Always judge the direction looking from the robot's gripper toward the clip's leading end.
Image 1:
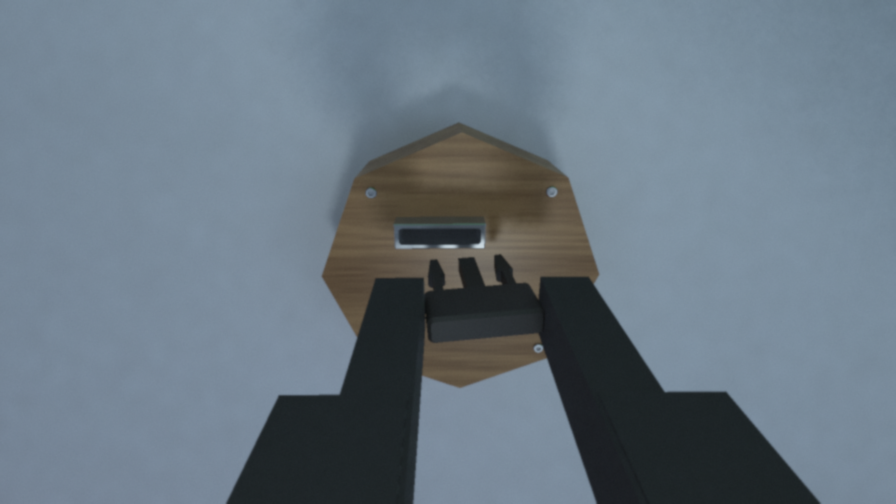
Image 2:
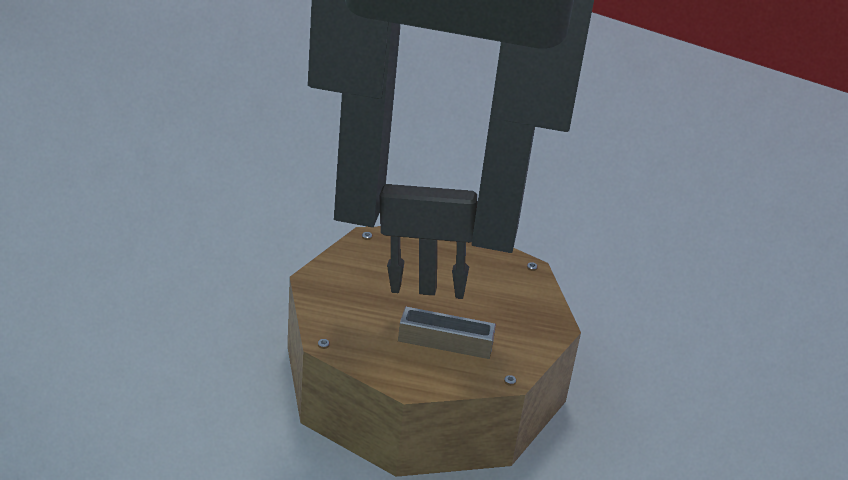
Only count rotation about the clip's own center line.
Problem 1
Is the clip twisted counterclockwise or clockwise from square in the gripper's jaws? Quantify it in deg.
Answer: 2 degrees counterclockwise
